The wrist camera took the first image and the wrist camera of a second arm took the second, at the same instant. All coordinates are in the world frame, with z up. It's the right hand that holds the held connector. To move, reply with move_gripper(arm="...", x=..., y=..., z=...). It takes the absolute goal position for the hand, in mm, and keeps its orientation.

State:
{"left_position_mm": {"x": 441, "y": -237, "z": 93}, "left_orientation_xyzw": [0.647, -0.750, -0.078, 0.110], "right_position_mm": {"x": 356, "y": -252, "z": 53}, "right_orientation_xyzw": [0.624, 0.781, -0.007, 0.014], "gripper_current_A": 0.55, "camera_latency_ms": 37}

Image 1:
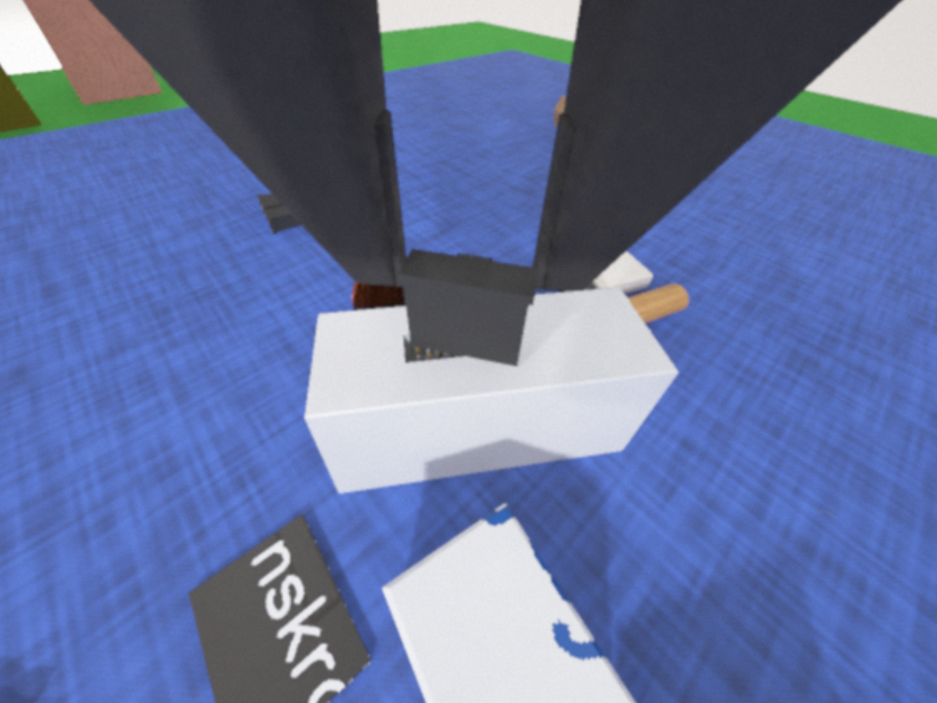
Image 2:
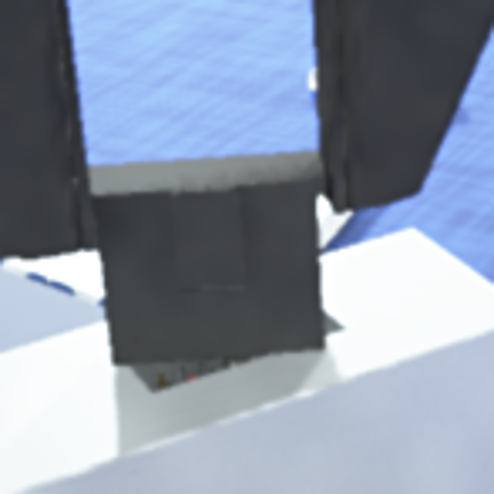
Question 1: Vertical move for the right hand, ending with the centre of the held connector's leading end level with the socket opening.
move_gripper(arm="right", x=356, y=-252, z=52)
